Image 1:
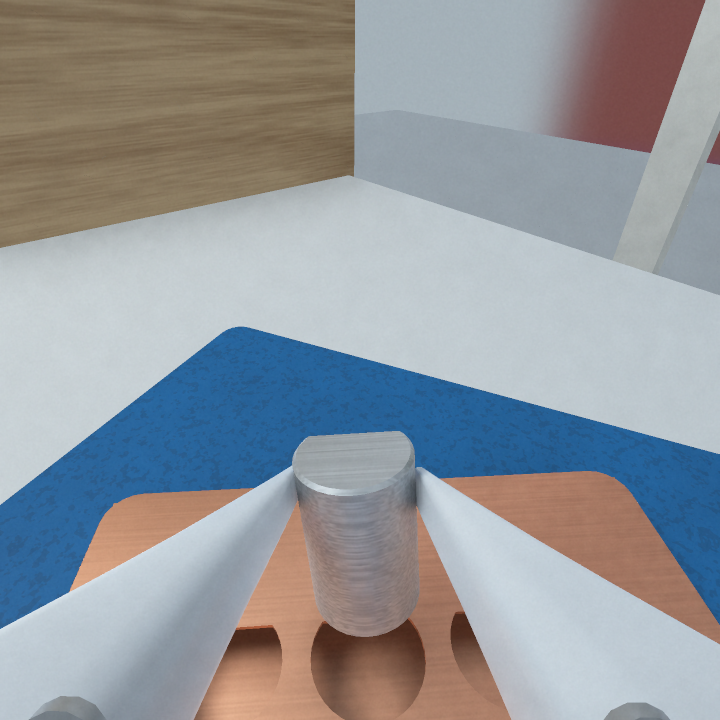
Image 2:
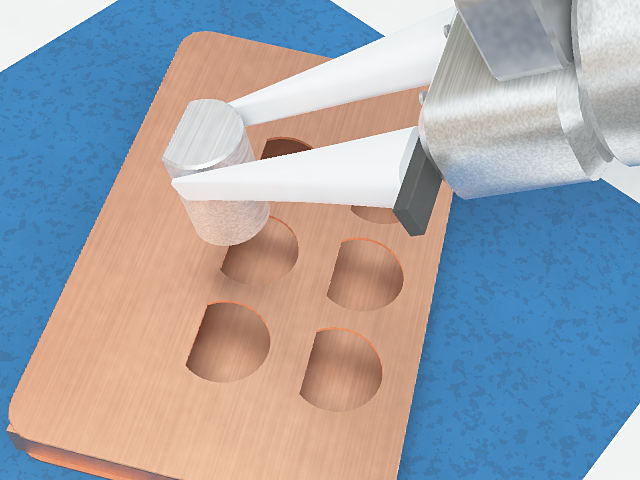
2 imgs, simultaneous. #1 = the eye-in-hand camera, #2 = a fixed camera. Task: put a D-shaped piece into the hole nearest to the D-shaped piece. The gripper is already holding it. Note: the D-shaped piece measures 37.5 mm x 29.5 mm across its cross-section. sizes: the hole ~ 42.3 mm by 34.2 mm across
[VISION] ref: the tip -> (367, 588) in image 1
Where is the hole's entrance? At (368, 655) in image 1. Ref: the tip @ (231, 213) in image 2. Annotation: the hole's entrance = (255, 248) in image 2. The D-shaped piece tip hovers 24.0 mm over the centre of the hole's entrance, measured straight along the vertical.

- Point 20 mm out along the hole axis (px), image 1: (369, 629)
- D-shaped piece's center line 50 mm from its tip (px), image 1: (355, 476)
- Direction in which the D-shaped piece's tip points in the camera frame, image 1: [0.08, 0.91, 0.41]
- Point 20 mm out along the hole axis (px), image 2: (256, 224)
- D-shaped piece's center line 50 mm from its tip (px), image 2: (204, 146)
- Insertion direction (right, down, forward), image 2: [-0.07, 0.57, 0.82]
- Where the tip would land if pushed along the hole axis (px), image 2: (231, 242)
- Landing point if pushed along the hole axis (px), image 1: (365, 620)
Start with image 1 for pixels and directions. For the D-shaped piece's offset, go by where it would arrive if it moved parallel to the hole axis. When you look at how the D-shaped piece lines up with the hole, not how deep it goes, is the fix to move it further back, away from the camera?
No
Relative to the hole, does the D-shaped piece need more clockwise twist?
No.
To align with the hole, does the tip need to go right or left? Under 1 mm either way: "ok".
Right
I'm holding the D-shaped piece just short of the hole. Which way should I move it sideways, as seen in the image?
Right.
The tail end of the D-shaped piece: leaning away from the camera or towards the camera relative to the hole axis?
Away
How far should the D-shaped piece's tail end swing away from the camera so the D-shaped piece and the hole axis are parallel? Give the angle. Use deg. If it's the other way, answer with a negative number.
-11
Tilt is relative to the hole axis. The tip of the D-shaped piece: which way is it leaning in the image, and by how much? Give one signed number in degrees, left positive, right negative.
-6°
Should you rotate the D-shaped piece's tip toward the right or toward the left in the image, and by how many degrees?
Toward the left, 6°
